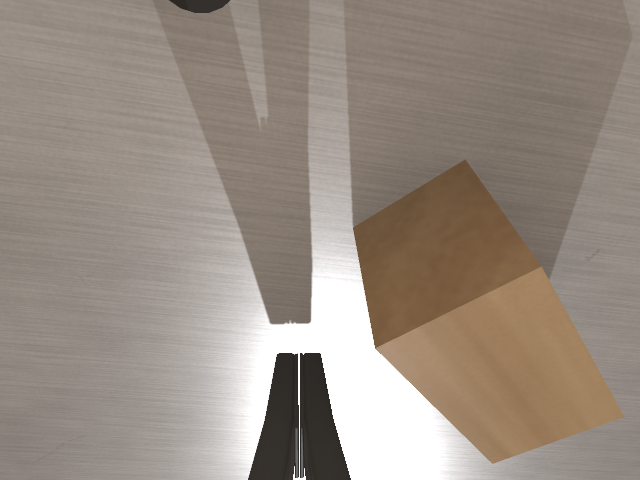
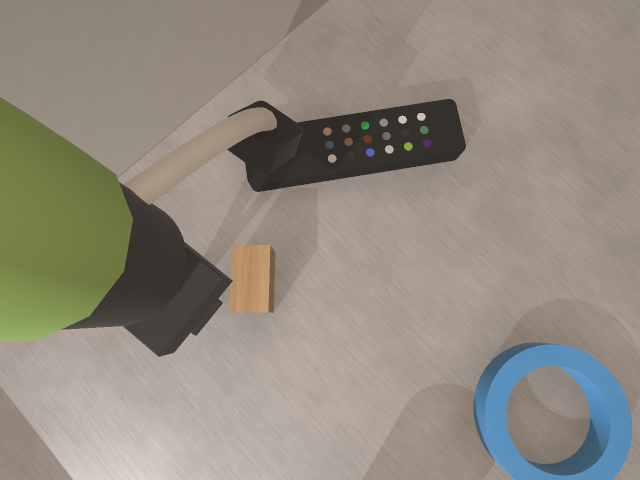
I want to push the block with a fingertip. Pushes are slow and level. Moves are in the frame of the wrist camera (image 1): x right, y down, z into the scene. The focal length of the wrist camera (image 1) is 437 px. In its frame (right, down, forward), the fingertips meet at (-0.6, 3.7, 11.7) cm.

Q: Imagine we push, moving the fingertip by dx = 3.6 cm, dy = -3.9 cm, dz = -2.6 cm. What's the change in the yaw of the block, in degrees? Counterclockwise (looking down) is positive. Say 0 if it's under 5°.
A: -44
